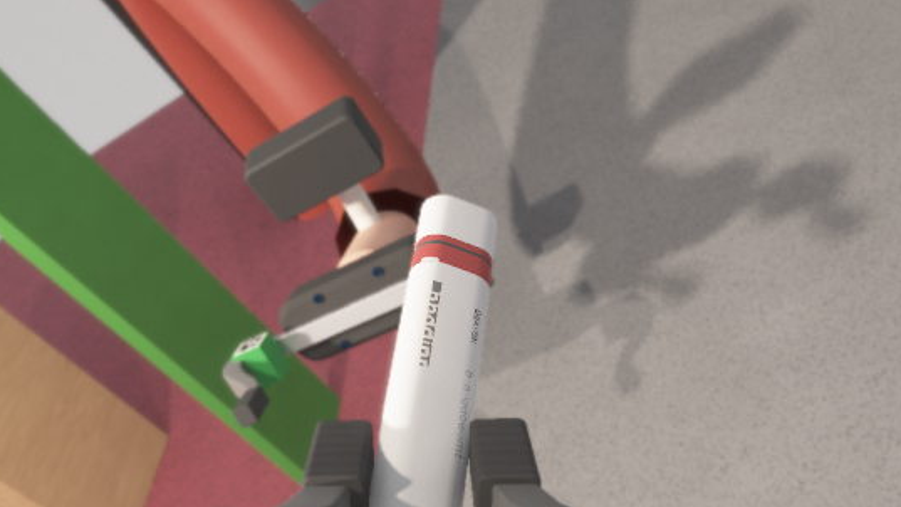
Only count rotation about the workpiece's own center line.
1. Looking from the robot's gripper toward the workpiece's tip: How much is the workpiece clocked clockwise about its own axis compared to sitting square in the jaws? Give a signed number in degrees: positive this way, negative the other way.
23
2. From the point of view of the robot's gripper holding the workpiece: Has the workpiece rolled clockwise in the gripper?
yes
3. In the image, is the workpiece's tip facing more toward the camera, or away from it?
away
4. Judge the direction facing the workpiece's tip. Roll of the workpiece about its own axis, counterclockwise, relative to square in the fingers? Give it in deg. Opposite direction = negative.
23
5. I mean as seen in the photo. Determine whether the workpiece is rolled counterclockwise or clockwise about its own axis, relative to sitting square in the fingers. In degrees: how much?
clockwise, 23°
